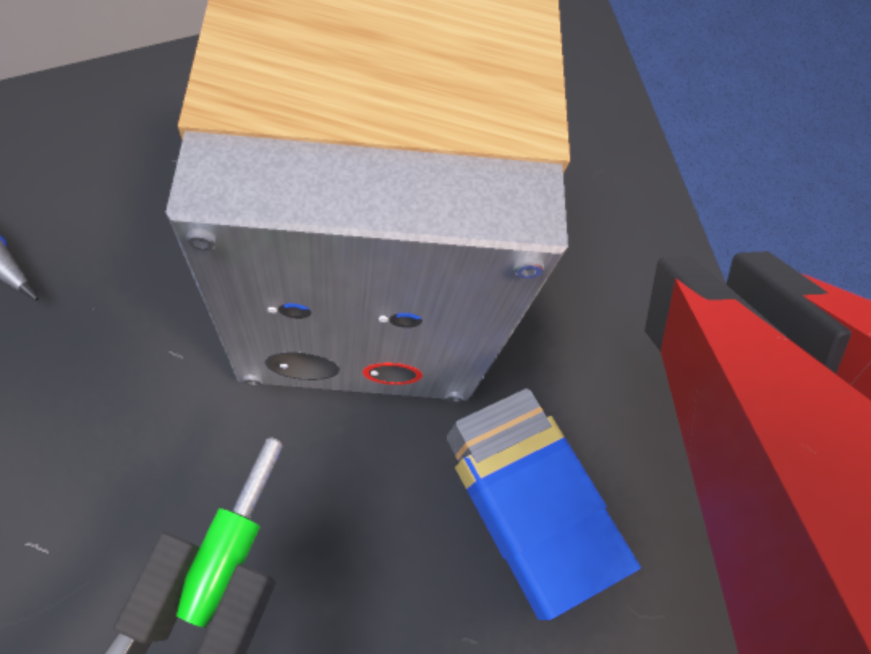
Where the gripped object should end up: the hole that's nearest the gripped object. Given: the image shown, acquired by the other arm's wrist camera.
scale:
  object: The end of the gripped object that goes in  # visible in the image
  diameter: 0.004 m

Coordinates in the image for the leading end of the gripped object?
(275,440)
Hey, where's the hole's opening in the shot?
(294,311)
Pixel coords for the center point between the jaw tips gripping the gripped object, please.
(222,557)
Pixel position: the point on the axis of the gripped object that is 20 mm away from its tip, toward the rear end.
(235,527)
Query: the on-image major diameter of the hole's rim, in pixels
21 px
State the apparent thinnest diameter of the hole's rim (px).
9 px
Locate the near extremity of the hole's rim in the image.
(295,306)
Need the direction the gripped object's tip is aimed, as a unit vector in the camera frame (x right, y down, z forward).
[0.36, -0.85, 0.39]
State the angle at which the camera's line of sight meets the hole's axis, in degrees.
64°
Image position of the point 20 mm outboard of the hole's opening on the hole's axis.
(284,394)
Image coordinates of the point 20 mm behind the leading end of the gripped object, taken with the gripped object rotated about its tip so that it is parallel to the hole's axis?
(263,533)
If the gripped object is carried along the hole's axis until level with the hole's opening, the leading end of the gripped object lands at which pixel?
(290,325)
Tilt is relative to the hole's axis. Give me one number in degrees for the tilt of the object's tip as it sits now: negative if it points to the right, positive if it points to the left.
-17°
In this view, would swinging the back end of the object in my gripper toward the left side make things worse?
Yes
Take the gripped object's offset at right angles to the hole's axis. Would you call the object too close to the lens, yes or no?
No
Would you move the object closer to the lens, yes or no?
Yes
